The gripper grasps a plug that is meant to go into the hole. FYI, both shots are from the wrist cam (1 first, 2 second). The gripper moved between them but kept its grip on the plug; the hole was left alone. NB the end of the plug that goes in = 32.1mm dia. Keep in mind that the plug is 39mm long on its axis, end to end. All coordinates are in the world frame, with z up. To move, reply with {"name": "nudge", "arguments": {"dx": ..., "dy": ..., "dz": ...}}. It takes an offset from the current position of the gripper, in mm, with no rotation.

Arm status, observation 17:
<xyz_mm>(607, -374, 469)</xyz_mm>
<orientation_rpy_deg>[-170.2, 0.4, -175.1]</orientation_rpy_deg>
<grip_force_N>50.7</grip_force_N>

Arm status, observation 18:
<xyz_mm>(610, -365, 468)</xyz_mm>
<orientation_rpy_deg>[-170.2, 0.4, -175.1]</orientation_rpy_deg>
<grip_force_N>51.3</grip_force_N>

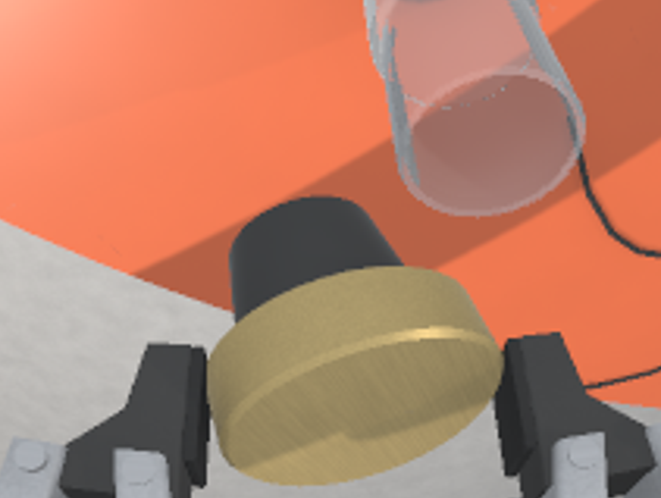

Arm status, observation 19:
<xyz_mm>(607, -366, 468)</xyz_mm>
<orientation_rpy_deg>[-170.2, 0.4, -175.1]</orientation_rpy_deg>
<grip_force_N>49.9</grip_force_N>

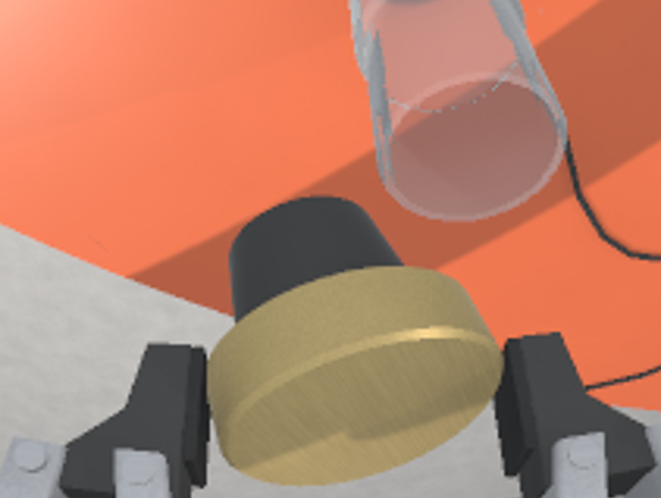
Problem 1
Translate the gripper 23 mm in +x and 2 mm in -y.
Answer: {"name": "nudge", "arguments": {"dx": 23, "dy": -2, "dz": 0}}

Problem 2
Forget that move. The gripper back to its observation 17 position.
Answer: {"name": "nudge", "arguments": {"dx": 0, "dy": -8, "dz": 1}}

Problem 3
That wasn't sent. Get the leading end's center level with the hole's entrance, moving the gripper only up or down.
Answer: {"name": "nudge", "arguments": {"dx": 0, "dy": 0, "dz": -11}}
